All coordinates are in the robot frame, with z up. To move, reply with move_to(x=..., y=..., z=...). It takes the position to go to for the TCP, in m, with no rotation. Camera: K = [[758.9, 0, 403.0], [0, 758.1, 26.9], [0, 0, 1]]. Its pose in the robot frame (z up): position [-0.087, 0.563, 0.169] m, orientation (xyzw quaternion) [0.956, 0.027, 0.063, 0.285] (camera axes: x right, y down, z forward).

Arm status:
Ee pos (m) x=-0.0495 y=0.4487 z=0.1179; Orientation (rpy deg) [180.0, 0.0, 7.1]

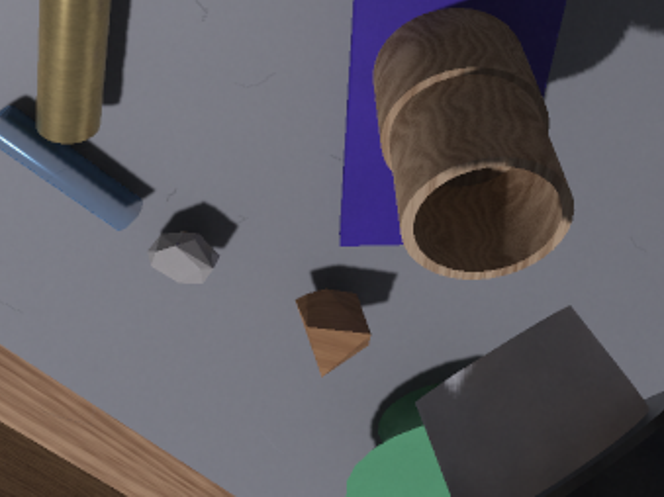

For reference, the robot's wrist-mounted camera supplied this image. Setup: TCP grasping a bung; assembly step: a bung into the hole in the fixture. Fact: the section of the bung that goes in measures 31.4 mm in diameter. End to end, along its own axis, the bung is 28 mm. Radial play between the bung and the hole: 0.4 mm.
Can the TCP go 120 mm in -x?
move_to(x=-0.1695, y=0.4487, z=0.1179)
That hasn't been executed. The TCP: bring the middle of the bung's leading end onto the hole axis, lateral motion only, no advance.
move_to(x=-0.0399, y=0.4334, z=0.1179)
